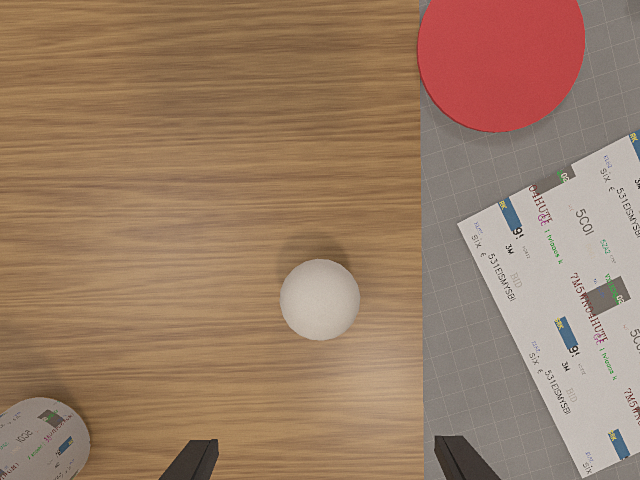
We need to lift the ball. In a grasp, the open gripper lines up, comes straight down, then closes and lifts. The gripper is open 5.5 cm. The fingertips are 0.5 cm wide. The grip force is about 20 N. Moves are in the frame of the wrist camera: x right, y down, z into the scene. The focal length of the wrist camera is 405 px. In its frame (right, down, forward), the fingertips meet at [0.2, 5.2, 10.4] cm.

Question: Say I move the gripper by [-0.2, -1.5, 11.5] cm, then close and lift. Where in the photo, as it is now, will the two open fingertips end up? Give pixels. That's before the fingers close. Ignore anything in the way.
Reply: [268, 309] and [369, 307]

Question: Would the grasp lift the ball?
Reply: No

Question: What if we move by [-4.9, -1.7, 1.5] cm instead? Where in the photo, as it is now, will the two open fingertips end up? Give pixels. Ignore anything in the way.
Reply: [64, 360] and [251, 357]

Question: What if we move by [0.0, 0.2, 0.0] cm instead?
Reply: [218, 452] and [433, 449]
